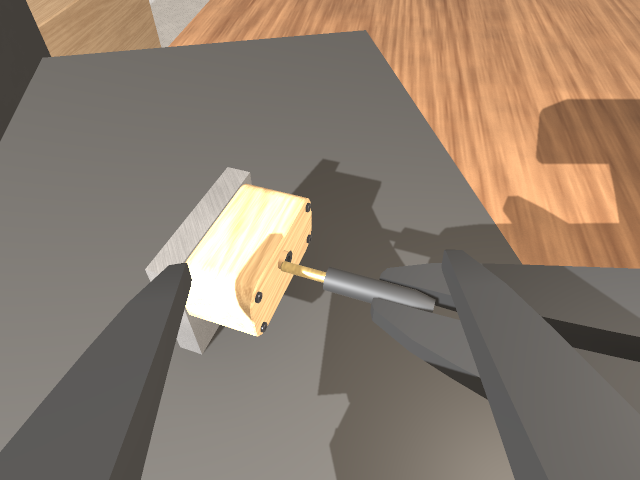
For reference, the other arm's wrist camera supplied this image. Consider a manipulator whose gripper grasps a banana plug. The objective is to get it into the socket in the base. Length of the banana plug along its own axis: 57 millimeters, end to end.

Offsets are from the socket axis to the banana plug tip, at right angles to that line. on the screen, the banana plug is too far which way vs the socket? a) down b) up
a
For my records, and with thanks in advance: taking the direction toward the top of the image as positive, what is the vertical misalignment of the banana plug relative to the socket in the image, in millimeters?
-2 mm
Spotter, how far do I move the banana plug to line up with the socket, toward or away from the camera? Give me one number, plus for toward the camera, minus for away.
-7 mm
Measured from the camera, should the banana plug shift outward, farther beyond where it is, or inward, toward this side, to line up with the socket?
Outward
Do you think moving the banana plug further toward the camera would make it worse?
Yes
